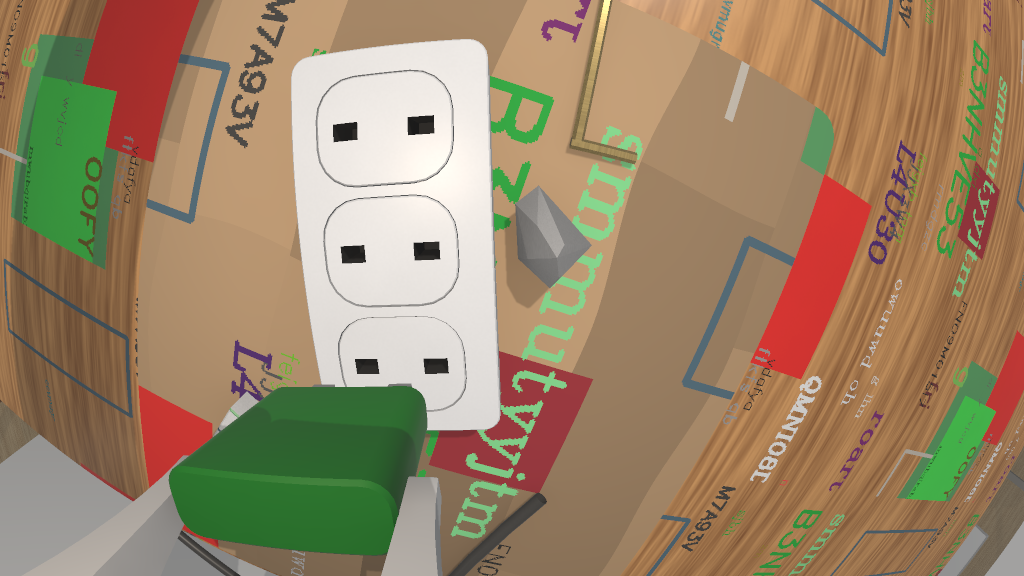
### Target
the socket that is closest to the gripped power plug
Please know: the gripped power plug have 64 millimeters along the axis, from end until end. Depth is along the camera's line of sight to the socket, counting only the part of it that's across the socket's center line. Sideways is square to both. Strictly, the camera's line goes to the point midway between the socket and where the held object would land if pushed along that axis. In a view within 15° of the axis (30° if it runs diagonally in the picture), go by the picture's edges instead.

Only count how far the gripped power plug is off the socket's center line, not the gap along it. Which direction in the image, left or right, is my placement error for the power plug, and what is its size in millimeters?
Left, 6.5 mm
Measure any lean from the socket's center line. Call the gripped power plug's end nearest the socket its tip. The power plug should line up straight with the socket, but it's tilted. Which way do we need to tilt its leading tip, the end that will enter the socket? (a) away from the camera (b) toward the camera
b
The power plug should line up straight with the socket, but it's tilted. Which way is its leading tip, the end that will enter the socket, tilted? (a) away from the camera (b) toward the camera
a
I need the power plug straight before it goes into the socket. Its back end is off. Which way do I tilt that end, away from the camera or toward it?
Away from the camera.
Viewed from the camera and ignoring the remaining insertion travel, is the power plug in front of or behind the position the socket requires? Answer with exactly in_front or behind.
behind
